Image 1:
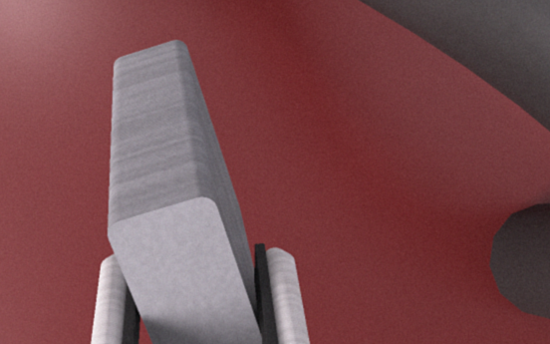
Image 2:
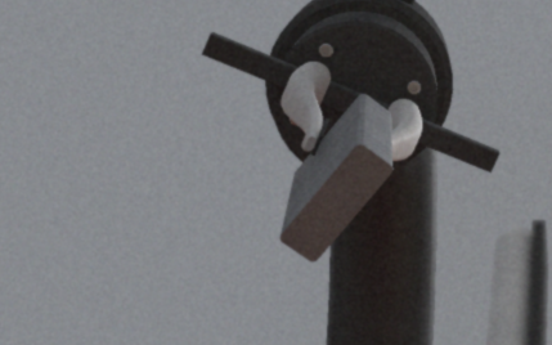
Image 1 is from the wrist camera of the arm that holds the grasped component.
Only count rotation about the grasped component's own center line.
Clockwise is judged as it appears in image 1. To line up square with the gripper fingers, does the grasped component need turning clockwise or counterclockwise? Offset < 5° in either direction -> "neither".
clockwise
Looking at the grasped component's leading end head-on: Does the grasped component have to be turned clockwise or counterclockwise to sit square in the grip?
counterclockwise
